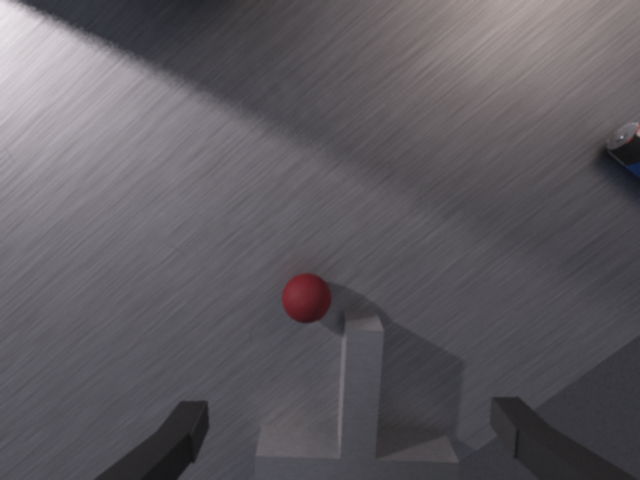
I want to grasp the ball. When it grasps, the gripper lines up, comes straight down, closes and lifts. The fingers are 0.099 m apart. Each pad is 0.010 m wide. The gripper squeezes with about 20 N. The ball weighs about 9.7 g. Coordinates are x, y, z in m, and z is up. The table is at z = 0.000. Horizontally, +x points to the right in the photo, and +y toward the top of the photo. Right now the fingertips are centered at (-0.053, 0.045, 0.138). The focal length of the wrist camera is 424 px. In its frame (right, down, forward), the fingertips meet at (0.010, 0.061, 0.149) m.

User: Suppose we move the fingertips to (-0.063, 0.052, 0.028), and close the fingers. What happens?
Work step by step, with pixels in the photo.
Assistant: Open fingertips: (237, 299) and (401, 297)
Their height above the table: 0.028 m
Way in: clear.
The fingers overlap it by 0.004 m from their tips.
They meet a corner or a slope.
That's too steep for friction to hold.
Answer: It slips out as the fingers close.
